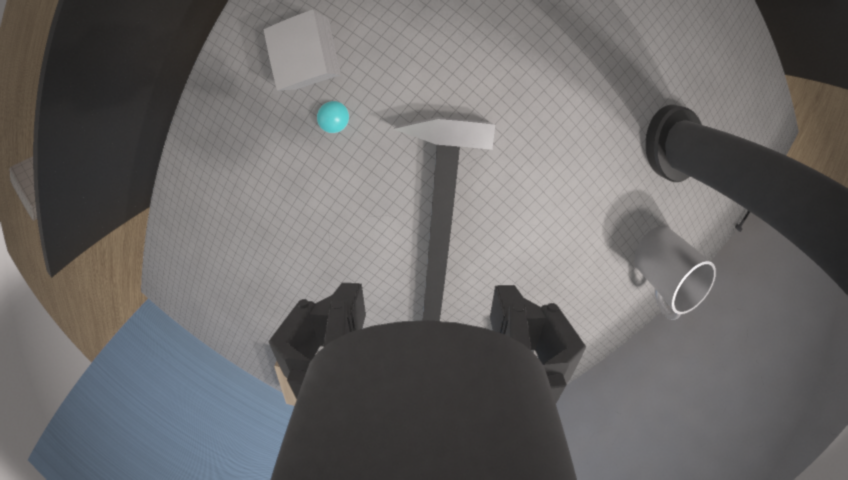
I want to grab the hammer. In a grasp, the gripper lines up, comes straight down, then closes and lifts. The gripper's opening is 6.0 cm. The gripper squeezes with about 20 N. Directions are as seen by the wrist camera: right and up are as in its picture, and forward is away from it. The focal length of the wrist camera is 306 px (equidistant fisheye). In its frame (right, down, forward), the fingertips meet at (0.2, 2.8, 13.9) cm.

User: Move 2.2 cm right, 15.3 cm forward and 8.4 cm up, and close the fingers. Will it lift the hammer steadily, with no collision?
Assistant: Yes.

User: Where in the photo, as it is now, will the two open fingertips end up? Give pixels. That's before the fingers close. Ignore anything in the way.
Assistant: (417, 182) and (479, 183)

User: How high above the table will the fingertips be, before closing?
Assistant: 0.7 cm

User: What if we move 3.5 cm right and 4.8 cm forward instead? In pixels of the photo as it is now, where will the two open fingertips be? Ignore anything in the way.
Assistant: (435, 285) and (528, 285)

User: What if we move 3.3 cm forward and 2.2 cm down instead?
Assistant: (376, 325) and (478, 326)

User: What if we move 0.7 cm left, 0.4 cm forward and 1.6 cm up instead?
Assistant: (350, 264) and (475, 267)

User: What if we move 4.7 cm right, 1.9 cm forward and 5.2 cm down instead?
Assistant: (457, 382) and (556, 376)

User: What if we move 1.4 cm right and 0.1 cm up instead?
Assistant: (394, 297) and (520, 297)

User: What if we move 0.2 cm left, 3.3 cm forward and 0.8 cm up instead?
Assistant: (372, 274) and (477, 276)

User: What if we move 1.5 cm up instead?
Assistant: (363, 267) and (492, 269)

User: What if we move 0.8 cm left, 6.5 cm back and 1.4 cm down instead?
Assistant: (296, 387) and (510, 396)
